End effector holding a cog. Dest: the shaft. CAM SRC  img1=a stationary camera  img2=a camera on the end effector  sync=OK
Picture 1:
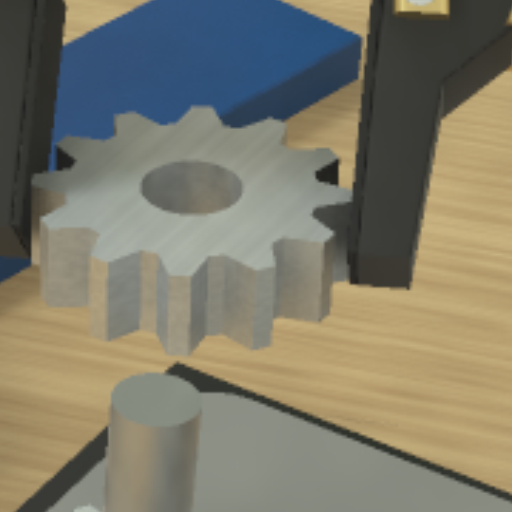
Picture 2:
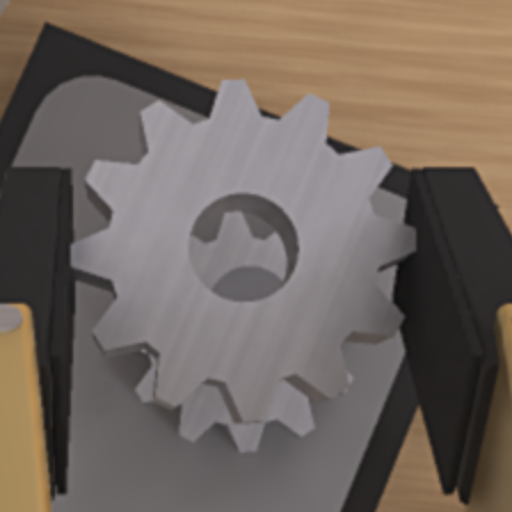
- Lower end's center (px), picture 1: [189, 266]
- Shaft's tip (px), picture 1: [156, 399]
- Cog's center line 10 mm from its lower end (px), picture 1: [191, 202]
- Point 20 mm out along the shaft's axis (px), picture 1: [166, 280]
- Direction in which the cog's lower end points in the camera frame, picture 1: [0.04, 0.81, 0.58]
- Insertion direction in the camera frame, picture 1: [-0.01, 0.81, 0.59]
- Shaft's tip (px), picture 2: [250, 308]
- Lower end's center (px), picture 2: [235, 262]
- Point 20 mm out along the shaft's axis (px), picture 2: [257, 291]
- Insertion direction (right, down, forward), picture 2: [0.05, 0.14, 0.99]
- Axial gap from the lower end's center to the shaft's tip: 25.0 mm
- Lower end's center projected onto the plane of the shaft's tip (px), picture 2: [228, 286]
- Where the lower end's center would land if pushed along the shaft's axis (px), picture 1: [176, 416]
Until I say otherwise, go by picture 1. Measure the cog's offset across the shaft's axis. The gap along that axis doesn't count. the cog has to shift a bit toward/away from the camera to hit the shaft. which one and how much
away, 3.5 mm
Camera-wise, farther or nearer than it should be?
Nearer
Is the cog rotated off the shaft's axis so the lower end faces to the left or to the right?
Right
